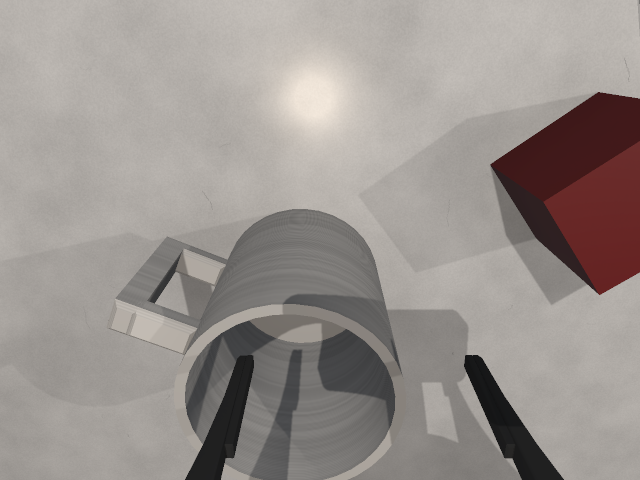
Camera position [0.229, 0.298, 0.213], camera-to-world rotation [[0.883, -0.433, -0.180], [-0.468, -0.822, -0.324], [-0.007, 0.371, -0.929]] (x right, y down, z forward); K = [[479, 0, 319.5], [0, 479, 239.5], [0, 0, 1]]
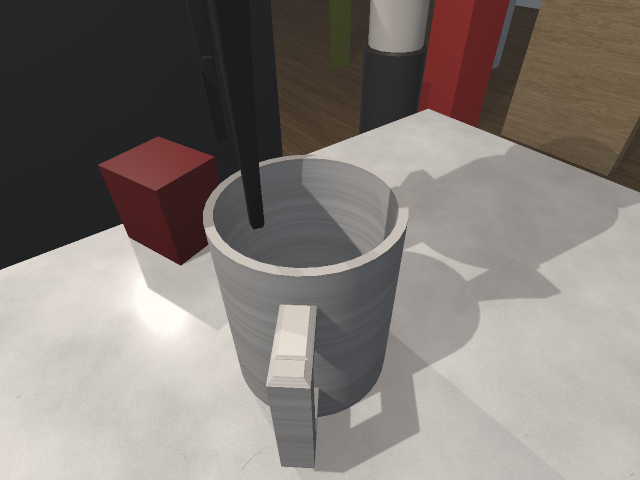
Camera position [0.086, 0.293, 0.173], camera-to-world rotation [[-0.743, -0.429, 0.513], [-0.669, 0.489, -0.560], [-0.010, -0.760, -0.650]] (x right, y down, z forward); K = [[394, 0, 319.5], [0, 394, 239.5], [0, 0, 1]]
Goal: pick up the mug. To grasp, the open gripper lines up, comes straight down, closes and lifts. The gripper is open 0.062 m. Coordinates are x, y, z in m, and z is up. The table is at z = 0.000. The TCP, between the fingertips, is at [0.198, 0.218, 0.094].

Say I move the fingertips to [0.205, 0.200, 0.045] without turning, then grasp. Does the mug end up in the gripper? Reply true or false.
true

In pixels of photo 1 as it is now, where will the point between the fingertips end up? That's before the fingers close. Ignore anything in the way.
[384, 312]
